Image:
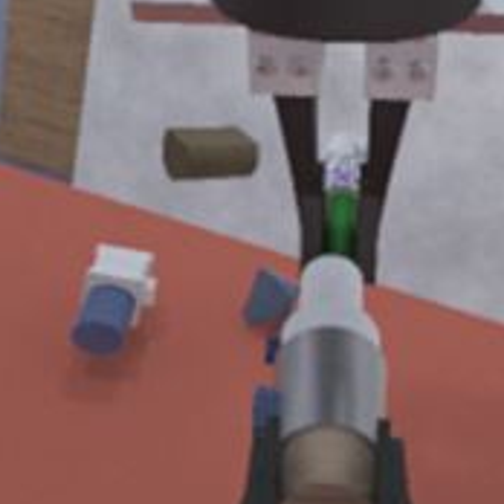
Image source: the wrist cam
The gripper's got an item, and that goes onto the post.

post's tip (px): x=337, y=267
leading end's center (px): x=331, y=280
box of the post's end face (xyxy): [320, 252, 354, 281]
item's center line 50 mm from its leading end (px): x=328, y=436
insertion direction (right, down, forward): [0.07, -0.43, 0.90]
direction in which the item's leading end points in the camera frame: [0.02, -0.46, 0.89]
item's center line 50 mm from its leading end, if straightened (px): x=315, y=429
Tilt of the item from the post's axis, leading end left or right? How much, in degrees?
left, 3°
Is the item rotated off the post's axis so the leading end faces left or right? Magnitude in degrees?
left, 3°
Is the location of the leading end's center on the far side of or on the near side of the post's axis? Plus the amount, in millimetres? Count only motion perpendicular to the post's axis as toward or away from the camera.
near side, 12 mm
